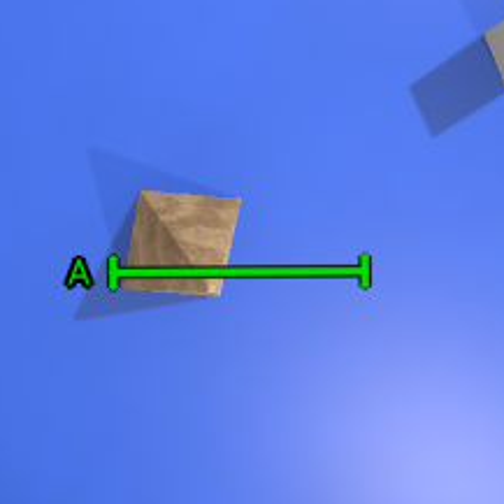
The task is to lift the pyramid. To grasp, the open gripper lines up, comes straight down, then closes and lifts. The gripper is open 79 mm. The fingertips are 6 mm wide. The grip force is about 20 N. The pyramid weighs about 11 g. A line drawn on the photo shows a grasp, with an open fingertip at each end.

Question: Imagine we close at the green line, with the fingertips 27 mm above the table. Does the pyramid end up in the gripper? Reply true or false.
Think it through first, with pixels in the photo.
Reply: Open fingertips: (113, 272) and (365, 271)
Way in: clear.
The fingers overlap it by 18 mm from their tips.
Width at the pads: 14 mm
Once gripped, the pads press on it about 20° from head-on.
Weight: about 11 g
Center of mass: (188, 255), 0 mm horizontally from the middle of where it's gripped
The pads can hold that.
Answer: true
